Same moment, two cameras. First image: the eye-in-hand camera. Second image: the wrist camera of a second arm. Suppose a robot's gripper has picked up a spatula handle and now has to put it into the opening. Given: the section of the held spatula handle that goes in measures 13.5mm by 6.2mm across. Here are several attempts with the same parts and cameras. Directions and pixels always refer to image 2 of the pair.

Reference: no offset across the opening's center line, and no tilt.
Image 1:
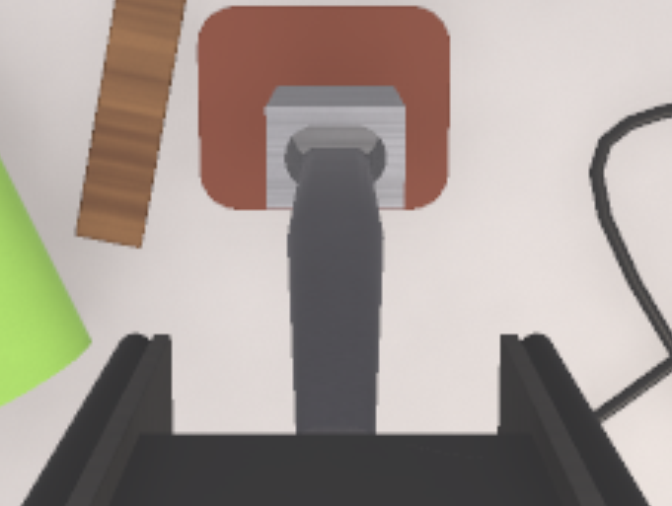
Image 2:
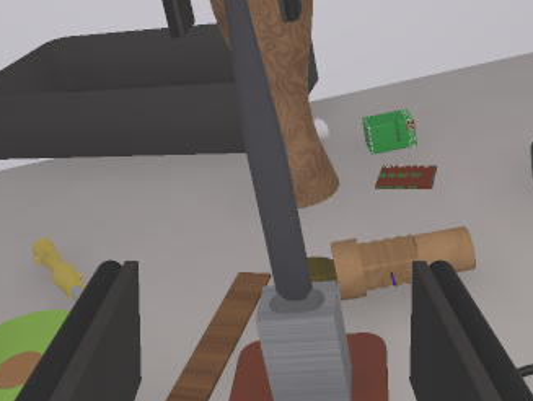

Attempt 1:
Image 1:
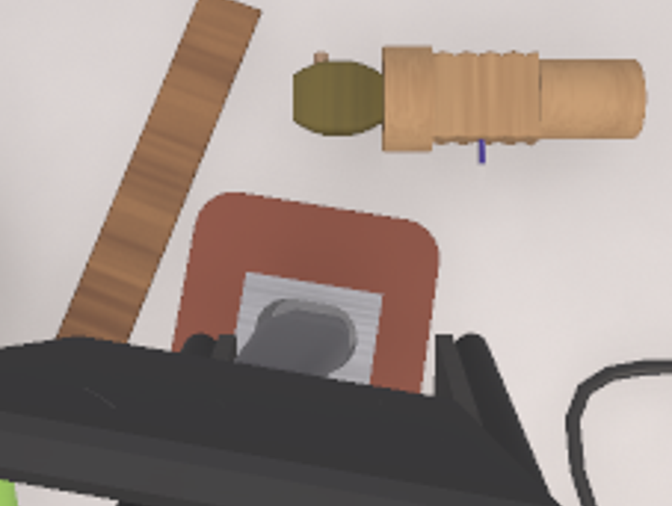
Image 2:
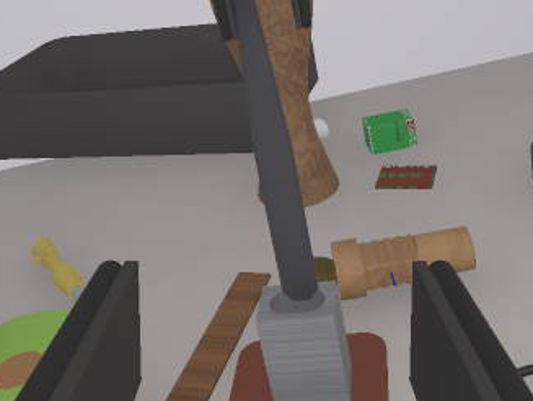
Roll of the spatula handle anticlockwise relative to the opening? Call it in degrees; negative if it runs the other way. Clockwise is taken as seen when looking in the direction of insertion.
0
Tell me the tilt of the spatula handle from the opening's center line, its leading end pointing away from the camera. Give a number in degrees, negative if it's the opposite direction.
0
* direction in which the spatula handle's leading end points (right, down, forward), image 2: [0.17, 0.92, 0.36]

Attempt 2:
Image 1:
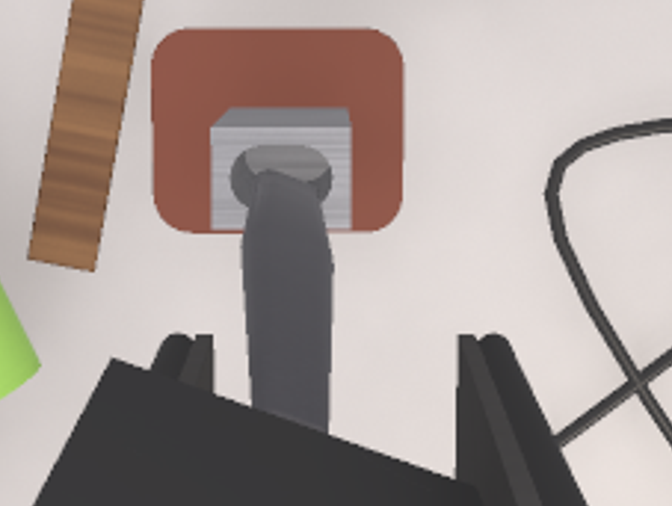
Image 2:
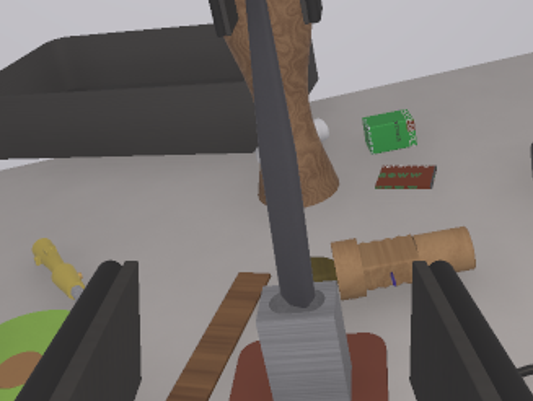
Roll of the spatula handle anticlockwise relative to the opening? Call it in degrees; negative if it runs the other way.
-21
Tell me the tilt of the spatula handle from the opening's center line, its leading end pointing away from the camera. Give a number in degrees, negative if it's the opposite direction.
-1
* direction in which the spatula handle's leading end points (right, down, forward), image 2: [0.13, 0.93, 0.35]
